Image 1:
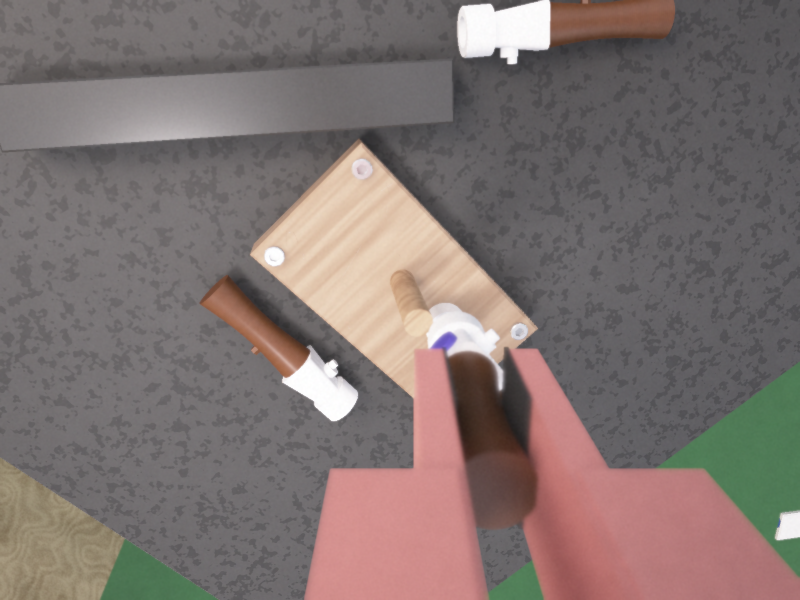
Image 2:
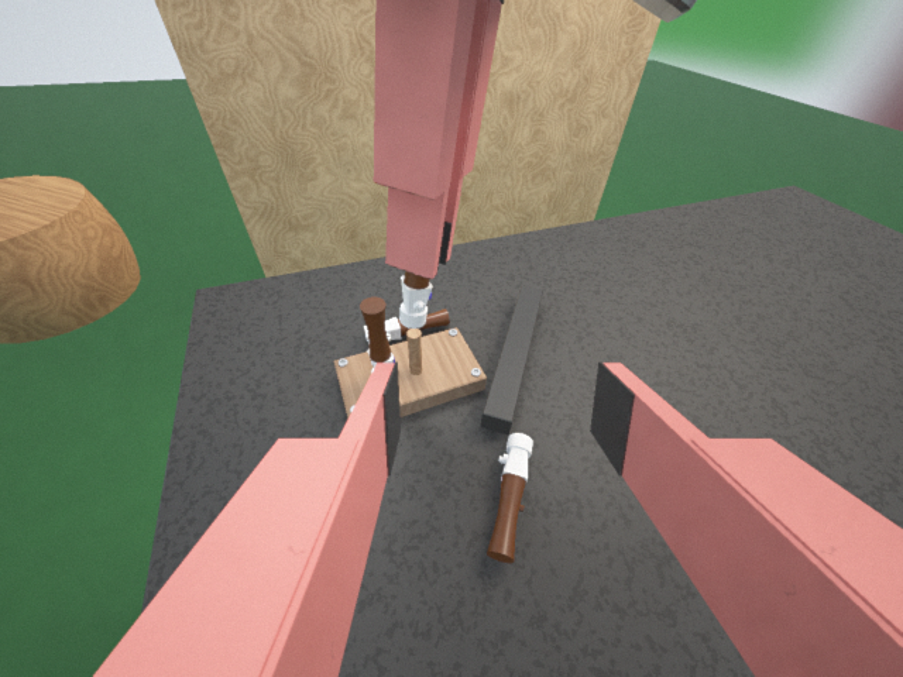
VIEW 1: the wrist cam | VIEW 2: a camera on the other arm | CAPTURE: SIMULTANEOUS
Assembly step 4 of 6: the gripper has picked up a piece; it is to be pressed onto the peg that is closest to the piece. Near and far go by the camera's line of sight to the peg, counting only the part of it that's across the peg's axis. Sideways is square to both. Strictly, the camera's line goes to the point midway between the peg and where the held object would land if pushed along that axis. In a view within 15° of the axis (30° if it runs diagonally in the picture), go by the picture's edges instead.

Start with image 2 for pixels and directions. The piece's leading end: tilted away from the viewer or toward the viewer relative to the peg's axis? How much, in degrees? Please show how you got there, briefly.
If it were straight, the piece would be seen about 46° from end-on
It's seen about 51° from end-on
Its rear end leans 51 - 46 = 5° away from the viewer, so its leading end points toward the viewer
=> Toward, 5°

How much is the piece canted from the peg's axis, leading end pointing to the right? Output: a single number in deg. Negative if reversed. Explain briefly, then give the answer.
Leading end at (412, 320)
20 mm back along its center line: (415, 289)
If it were straight, that would be at (411, 291)
The difference has a component of 5.0 px to the right
At about 1.98 px/mm, that's 5.0 / 1.98 = 2.5 mm
Its rear end leans asin(2.5 / 20) = 7° that way, so its leading end points to the left
=> -7

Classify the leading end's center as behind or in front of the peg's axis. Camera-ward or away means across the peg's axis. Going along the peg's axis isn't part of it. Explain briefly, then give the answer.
Image 2: leading end at (412, 320), peg at (413, 333)
Image 1: leading end at (456, 338), peg at (418, 323)
Let g be the gap along the axis, d the offset away from image 2's camera, and s the offset to the right in image 2
s ≈ -0.3 mm
In image 2 it looks 7.0 mm out along the axis: 0.7 g + 0.72 d = 7.0
In image 1 it looks 7.3 mm across the axis (right is positive): -0.99 d - 0.12 s = 7.3
Solving: g = 17.5 mm, d = -7.3 mm
=> In front
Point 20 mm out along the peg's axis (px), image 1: (431, 355)
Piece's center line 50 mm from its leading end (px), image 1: (482, 443)
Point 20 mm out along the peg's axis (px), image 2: (412, 307)
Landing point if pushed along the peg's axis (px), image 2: (413, 342)
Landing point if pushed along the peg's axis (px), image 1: (442, 311)
